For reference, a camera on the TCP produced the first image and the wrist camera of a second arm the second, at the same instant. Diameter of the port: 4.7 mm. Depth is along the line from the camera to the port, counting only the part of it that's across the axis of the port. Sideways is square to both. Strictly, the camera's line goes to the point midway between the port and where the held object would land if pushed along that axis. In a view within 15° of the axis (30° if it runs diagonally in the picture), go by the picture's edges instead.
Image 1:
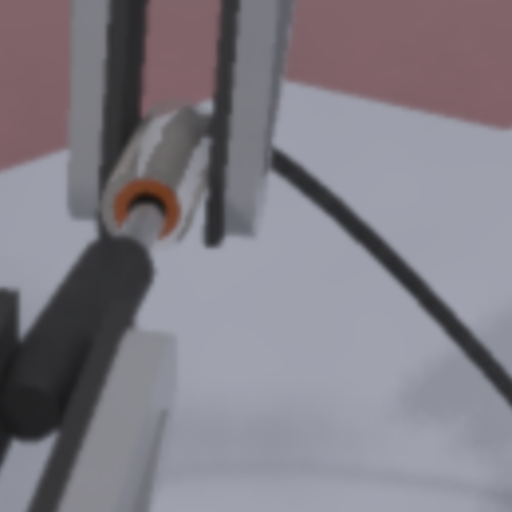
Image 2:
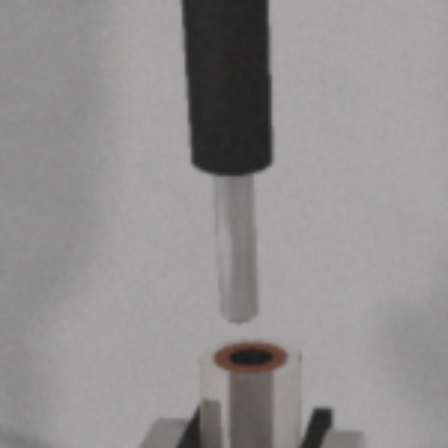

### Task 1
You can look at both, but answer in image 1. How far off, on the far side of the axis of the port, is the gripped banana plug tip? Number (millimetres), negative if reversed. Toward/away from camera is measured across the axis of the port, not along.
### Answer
-1.3

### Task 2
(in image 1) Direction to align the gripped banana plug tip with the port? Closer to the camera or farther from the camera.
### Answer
Farther

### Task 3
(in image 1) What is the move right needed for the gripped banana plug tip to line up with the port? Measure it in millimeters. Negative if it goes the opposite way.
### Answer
-0.5

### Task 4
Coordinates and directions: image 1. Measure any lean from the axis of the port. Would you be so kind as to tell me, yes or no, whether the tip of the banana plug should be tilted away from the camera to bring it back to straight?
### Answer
No

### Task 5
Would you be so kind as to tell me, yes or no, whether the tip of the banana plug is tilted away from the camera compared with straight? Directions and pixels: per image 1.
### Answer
Yes

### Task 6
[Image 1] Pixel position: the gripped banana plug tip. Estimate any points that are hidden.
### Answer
[147, 220]

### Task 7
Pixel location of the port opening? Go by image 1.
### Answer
[147, 210]

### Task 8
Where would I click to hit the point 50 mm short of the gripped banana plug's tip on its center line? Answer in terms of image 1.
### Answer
[44, 387]

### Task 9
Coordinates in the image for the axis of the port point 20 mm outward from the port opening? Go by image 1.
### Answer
[112, 285]

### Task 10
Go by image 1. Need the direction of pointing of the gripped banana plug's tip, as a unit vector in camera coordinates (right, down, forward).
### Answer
[-0.02, -0.23, 0.97]

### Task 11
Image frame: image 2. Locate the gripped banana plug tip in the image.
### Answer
[239, 316]

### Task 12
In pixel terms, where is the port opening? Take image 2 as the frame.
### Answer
[250, 357]

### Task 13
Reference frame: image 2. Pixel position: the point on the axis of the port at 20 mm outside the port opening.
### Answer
[249, 179]

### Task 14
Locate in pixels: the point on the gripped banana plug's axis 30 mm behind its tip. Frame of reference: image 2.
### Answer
[227, 43]

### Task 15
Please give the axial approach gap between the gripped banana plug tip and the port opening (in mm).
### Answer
5.2 mm

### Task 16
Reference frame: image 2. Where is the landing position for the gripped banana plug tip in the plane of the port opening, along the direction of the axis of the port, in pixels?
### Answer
[240, 361]

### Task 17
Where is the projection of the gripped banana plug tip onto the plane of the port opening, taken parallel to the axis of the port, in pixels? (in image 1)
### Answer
[155, 202]
